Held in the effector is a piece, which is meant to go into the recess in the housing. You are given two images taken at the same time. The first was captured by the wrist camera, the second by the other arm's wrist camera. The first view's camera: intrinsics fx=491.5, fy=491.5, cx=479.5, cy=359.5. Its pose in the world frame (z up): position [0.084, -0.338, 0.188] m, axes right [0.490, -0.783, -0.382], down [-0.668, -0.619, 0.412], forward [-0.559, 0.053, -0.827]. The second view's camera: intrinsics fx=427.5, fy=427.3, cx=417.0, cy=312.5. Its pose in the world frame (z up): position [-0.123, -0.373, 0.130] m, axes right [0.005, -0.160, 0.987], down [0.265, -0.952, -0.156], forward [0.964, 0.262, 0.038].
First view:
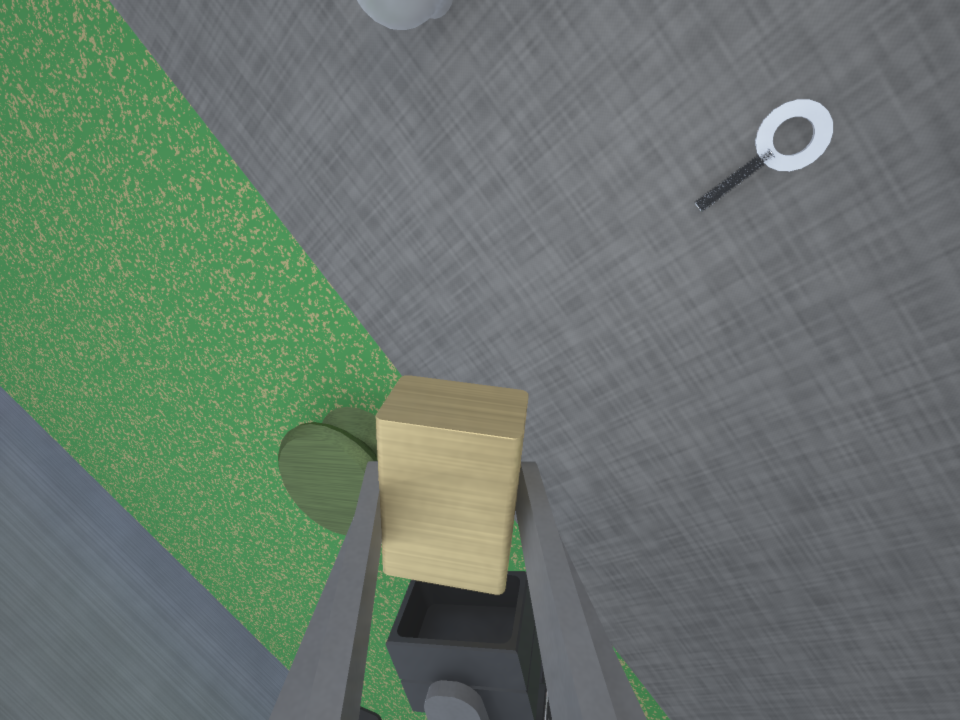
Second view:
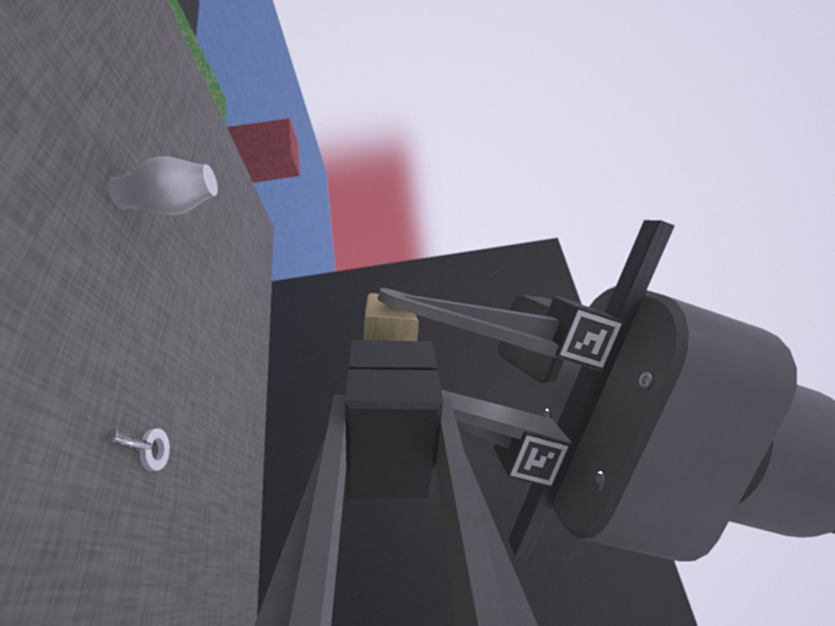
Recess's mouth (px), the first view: x=460, y=604
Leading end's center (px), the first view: x=450, y=553
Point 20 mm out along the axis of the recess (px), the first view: x=438, y=534
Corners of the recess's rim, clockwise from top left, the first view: x=418, y=572, x=521, y=575, x=510, y=644, x=394, y=636
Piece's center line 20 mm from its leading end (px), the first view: x=453, y=474
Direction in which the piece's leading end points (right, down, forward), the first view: [-0.06, 0.89, 0.45]
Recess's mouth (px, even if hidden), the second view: x=390, y=385
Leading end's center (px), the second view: x=389, y=357
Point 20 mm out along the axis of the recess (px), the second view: x=389, y=344
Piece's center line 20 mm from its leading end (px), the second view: x=387, y=337
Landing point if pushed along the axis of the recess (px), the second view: x=389, y=389
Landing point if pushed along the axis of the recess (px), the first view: x=465, y=604

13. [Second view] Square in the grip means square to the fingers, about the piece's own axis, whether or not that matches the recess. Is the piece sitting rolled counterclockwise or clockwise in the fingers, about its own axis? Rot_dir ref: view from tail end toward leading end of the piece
Clockwise

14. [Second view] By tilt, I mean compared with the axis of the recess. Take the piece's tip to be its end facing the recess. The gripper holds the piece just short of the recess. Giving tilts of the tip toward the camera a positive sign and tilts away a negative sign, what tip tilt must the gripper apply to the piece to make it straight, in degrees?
-15°

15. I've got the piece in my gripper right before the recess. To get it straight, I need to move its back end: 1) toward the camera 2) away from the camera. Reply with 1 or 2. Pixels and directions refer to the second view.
1

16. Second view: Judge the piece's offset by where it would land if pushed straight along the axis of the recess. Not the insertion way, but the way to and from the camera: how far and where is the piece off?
1.2 mm too far from the camera

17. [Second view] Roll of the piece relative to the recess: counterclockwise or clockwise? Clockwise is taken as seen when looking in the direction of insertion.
Counterclockwise

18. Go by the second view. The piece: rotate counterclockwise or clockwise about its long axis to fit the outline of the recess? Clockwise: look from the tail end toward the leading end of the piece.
Clockwise
